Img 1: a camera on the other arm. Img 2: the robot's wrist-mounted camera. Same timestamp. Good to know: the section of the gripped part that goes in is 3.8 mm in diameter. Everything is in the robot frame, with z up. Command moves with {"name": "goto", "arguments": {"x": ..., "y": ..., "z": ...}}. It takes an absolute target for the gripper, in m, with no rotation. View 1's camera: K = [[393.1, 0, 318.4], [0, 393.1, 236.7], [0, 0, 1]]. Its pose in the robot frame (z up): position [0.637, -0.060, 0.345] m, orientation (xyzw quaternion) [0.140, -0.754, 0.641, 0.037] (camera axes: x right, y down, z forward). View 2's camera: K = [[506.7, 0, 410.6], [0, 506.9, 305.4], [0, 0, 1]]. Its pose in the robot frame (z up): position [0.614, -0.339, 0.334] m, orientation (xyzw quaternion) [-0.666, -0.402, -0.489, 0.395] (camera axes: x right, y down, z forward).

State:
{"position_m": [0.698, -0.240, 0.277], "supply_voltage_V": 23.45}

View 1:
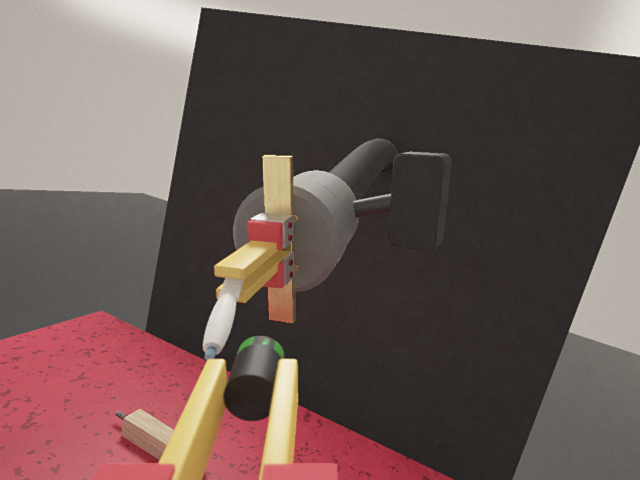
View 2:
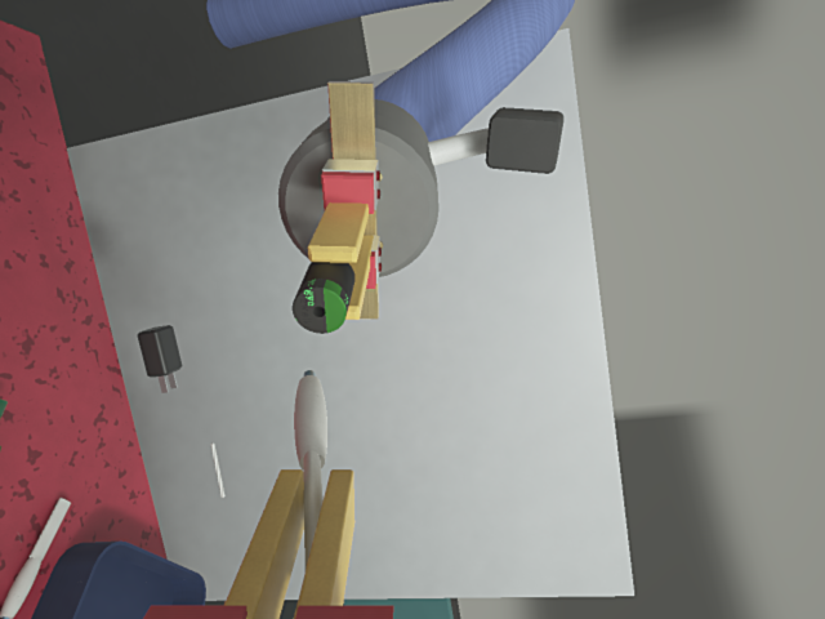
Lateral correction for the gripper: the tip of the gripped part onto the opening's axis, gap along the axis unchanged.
{"name": "goto", "arguments": {"x": 0.678, "y": -0.243, "z": 0.286}}

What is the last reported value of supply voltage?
23.45 V
